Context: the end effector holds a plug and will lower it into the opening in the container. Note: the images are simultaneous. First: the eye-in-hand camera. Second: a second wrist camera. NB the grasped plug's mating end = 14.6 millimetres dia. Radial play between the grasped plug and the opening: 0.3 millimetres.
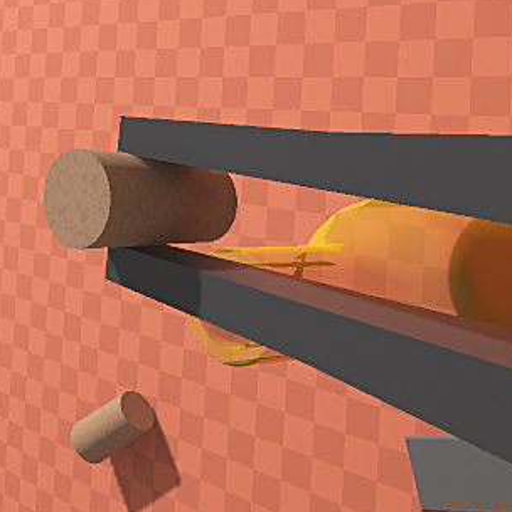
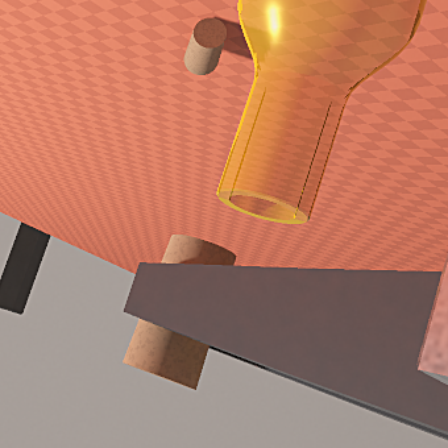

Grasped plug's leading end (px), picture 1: (204, 201)
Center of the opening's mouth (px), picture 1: (228, 306)
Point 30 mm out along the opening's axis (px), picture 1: (107, 315)
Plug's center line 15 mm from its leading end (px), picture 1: (139, 199)
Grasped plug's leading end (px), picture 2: (203, 246)
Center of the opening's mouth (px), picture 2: (261, 207)
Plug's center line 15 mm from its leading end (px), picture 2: (180, 314)
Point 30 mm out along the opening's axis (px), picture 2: (221, 330)
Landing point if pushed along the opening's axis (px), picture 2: (227, 173)
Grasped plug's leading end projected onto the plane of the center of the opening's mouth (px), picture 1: (268, 202)

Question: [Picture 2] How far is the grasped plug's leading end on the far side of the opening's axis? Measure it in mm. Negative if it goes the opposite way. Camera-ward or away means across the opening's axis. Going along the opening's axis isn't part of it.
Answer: -19.3

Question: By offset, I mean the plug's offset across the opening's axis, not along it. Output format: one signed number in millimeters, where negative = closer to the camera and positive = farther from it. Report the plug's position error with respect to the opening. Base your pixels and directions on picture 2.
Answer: -19.3

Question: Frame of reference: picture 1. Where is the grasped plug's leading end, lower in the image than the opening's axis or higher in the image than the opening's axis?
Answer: Higher

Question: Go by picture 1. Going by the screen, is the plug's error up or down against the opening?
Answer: The error is up on the screen.
